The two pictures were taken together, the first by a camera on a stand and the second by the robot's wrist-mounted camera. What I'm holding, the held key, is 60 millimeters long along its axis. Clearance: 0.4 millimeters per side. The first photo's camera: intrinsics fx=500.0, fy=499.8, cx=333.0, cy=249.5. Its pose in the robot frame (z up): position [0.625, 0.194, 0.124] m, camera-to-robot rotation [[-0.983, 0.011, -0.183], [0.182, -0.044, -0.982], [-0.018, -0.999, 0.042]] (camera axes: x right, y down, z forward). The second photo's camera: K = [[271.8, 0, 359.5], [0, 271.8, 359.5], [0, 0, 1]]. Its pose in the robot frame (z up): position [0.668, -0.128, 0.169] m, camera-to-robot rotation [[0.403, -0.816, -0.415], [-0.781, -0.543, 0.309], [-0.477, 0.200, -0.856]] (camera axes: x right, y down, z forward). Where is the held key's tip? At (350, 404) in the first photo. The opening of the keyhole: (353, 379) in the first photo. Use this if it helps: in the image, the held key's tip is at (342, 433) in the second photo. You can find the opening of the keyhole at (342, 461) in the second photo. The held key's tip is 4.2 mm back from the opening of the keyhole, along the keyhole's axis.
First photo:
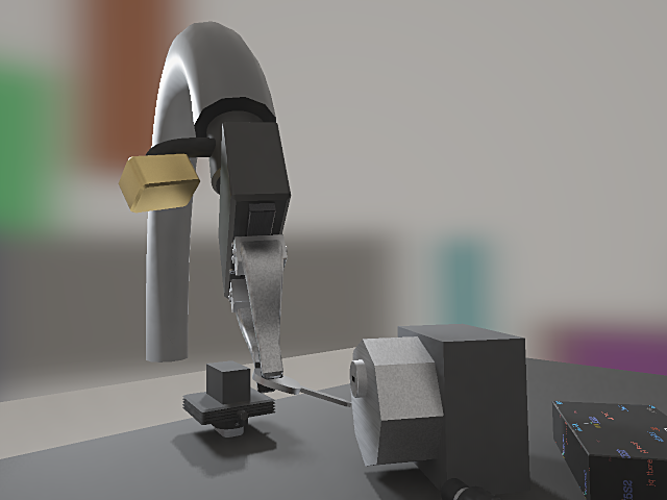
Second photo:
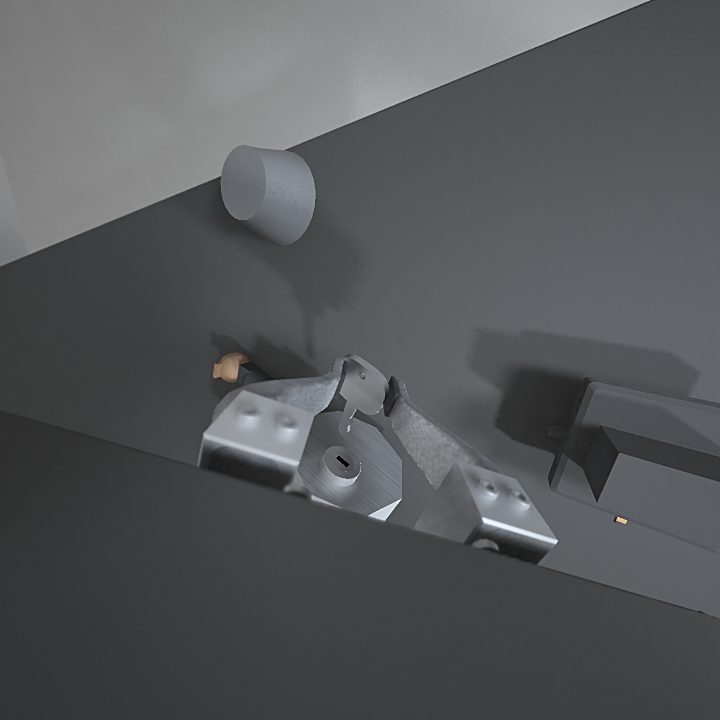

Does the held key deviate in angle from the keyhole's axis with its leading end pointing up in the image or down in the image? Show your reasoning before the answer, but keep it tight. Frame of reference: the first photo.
Leading end at (350, 404)
50 mm back along its center line: (269, 378)
If it were straight, that would be at (264, 410)
The difference has a component of 31.3 px up in the image
At about 1.83 px/mm, that's 31.3 / 1.83 = 17.1 mm
Its tail end leans asin(17.1 / 50) = 20° that way, so its leading end points down in the image
=> Down
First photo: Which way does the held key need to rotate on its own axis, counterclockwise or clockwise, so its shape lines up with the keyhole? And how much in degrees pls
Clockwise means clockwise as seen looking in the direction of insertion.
Counterclockwise, 1 deg
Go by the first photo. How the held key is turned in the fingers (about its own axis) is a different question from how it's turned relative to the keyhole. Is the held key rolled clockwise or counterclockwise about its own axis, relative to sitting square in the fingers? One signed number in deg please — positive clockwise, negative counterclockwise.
29
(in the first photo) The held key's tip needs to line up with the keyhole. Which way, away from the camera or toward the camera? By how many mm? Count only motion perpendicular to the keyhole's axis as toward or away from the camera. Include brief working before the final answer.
The first photo: leading end at (350, 404), keyhole at (353, 379)
The second photo: leading end at (342, 433), keyhole at (342, 461)
Let g be the gap along the axis, d the offset away from the first photo's camera, and s the offset downward in the first photo
s ≈ 14.5 mm
In the first photo it looks 2.5 mm out along the axis: 0.98 g + 0.21 d - 0.01 s = 2.5
In the second photo it looks -7.9 mm across the axis (right is positive): 1.0 d - 0.04 s = -7.9
Solving: g = 4.3 mm, d = -7.3 mm
=> Away, 7.3 mm
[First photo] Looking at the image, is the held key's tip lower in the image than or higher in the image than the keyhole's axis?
Lower
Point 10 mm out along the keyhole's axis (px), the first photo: (337, 380)
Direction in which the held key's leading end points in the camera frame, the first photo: [0.93, 0.34, 0.14]
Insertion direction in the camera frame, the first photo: [0.98, -0.01, 0.18]
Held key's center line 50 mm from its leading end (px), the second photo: (362, 379)
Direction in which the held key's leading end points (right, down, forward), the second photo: [-0.22, 0.69, 0.69]
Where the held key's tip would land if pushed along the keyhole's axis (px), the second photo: (340, 438)
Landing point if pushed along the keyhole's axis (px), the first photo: (357, 404)
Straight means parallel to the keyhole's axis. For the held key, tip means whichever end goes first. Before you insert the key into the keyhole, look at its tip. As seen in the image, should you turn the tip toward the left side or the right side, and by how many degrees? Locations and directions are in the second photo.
The left side, 4 degrees
